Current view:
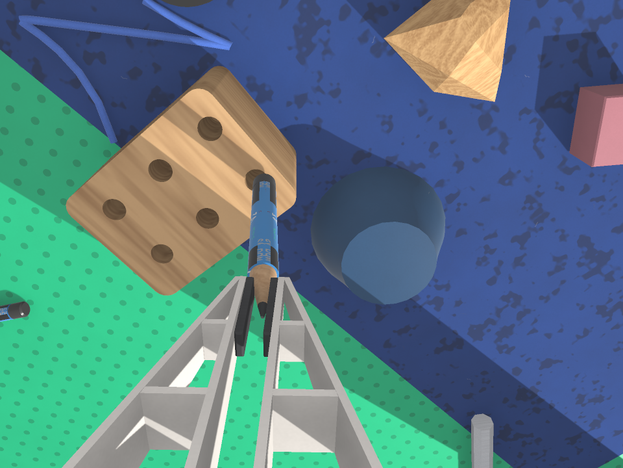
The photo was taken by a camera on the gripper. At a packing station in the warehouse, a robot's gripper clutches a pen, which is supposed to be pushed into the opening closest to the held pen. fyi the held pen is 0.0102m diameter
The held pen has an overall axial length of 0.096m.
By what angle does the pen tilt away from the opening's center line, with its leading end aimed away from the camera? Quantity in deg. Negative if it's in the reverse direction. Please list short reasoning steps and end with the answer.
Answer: Leading end at (264, 183)
50 mm back along its center line: (263, 237)
If it were straight, that would be at (256, 233)
The difference has a component of 2.9 px away from the camera
At about 2.43 px/mm, that's 2.9 / 2.43 = 1.2 mm
Its back end leans asin(1.2 / 50) = 1° that way, so its leading end points toward the camera
Final answer: -1

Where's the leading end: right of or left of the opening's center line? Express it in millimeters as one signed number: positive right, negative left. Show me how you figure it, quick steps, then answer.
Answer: Leading end at (264, 183), opening at (256, 180)
Gap along the axis ≈ 3.5 mm
Pushed straight in, it lands at (264, 180)
Its miss has a component of 8.4 px right
Scale that way ≈ 2.19 px/mm
Offset = 8.4 / 2.19 = 3.8 mm
Final answer: 3.8

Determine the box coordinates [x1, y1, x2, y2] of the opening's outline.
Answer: [244, 169, 268, 191]

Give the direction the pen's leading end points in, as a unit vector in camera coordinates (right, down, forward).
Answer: [-0.08, -0.49, 0.87]

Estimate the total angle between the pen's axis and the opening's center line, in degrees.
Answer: 4°
